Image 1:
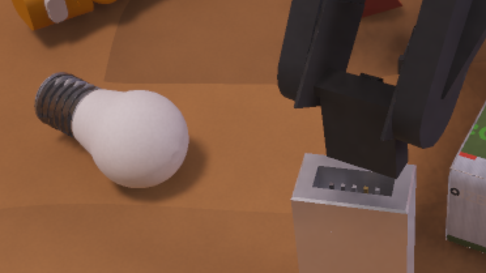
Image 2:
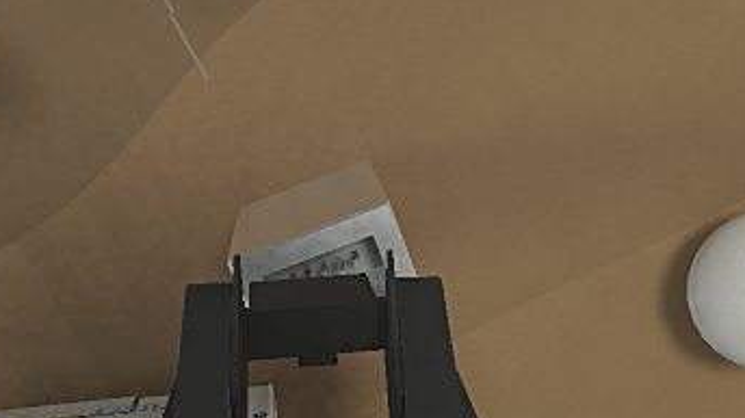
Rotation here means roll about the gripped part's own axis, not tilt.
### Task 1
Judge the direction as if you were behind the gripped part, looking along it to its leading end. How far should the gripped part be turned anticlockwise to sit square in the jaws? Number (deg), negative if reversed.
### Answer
-2
